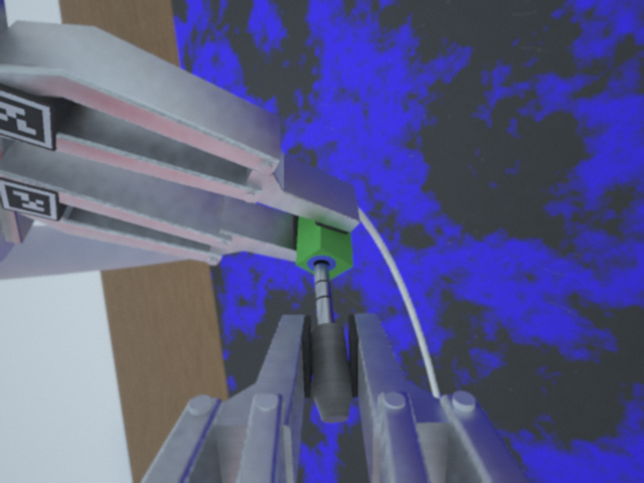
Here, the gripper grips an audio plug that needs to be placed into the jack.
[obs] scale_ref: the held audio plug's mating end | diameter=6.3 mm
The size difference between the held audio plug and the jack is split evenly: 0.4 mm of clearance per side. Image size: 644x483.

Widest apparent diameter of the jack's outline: 16 px
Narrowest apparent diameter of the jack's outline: 9 px
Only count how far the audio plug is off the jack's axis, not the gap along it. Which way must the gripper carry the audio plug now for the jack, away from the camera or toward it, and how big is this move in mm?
Toward the camera, 1 mm.
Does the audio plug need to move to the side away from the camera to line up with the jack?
No
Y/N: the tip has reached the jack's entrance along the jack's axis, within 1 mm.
Yes
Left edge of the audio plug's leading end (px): (316, 266)
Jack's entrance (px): (321, 264)
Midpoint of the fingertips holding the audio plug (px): (329, 341)
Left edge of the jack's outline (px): (313, 264)
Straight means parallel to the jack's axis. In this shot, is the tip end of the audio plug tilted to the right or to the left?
It's tilted to the left.
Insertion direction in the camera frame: [0.00, -0.78, 0.63]
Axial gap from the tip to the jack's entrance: 0.0 cm
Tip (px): (321, 266)
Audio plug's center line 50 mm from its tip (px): (332, 386)
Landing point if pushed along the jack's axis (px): (321, 265)
